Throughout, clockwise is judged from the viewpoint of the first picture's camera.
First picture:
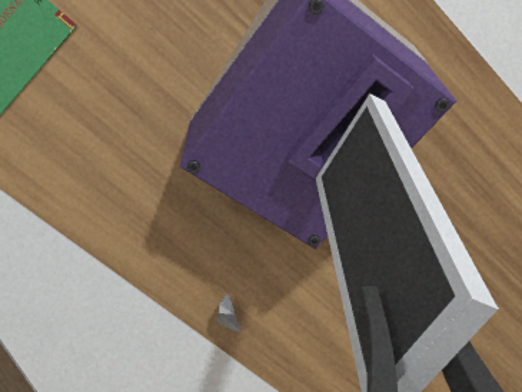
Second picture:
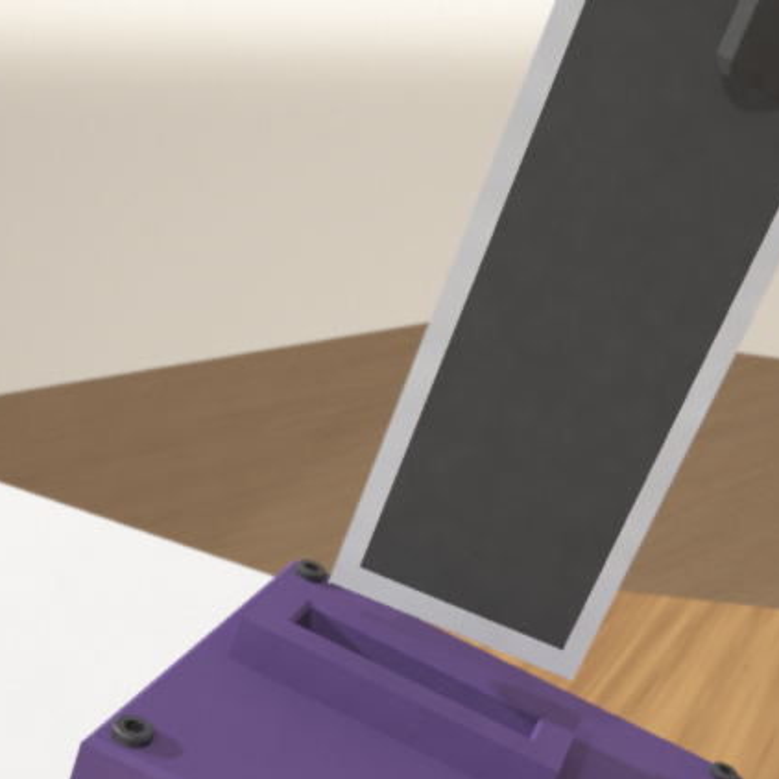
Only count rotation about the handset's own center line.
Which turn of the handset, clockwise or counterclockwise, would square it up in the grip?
Counterclockwise
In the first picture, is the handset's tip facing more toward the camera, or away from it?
Away
